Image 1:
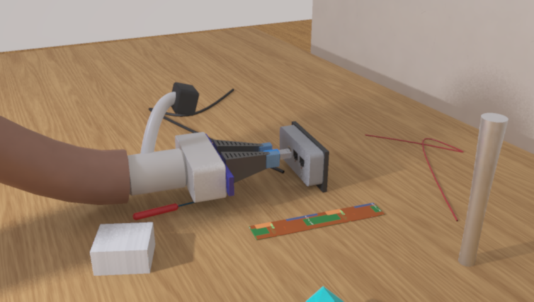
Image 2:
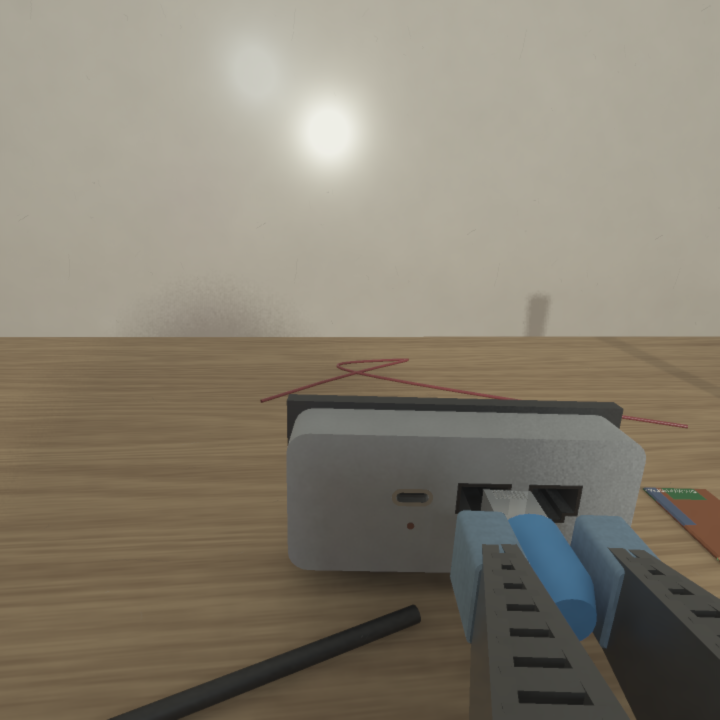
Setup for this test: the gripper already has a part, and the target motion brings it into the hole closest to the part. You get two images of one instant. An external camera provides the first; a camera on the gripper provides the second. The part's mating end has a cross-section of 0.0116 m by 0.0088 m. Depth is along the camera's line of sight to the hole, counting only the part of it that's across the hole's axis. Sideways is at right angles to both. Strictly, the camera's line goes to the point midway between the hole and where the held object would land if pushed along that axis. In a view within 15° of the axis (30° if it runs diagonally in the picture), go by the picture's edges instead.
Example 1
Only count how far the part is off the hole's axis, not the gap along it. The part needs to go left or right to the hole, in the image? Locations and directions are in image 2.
Left

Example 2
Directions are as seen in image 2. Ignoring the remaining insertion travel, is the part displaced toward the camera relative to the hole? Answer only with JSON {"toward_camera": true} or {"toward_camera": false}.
{"toward_camera": true}

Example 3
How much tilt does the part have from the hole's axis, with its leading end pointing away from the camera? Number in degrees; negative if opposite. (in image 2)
0.5
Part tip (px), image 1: (289, 153)
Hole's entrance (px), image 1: (295, 154)
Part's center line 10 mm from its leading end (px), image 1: (282, 154)
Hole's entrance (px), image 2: (483, 499)
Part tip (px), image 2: (505, 501)
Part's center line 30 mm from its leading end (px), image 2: (553, 592)
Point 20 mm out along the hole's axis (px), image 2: (506, 548)
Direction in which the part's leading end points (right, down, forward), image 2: [0.00, -0.28, 0.96]
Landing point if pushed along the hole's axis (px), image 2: (495, 483)
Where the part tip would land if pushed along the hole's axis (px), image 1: (296, 152)
